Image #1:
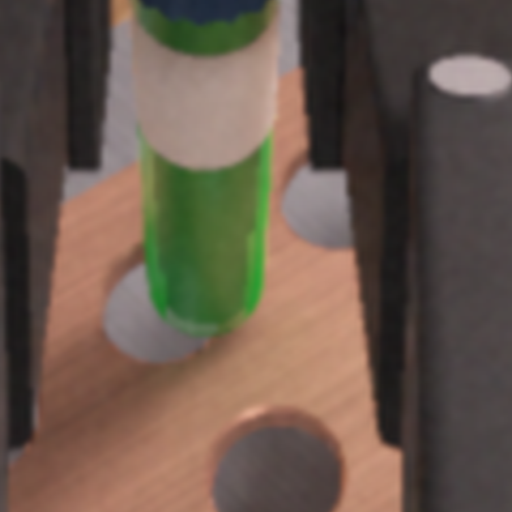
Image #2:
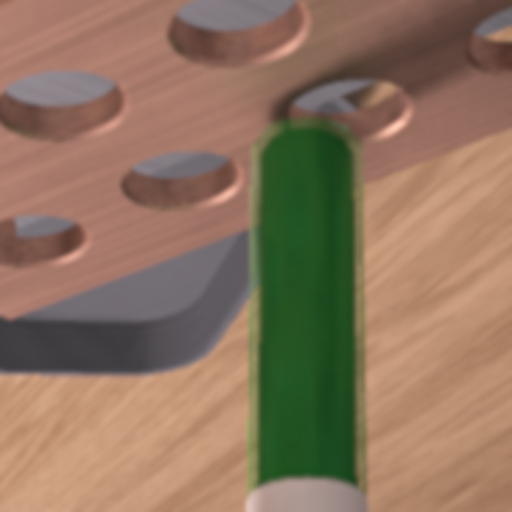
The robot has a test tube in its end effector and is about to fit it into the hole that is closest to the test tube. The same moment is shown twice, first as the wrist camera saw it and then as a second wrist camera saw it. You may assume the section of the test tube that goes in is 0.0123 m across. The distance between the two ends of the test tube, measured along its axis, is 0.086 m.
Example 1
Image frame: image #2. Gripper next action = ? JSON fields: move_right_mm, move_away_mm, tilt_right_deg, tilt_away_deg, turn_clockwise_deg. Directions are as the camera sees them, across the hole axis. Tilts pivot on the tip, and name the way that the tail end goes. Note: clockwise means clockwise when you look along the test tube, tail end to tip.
{"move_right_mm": 5.0, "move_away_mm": 0.2, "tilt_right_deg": 6, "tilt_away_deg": 5, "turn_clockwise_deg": 0}
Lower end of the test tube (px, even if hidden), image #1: (205, 282)
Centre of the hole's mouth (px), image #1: (161, 299)
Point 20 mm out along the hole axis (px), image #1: (135, 209)
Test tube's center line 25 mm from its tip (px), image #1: (205, 184)
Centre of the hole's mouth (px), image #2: (348, 115)
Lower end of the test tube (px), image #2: (307, 145)
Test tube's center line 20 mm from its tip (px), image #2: (307, 307)
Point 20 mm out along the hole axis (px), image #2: (370, 281)
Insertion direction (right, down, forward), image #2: [-0.11, -0.96, 0.24]
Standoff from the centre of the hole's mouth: 0.31 cm
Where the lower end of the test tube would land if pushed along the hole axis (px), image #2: (304, 120)
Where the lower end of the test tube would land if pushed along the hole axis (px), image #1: (208, 295)
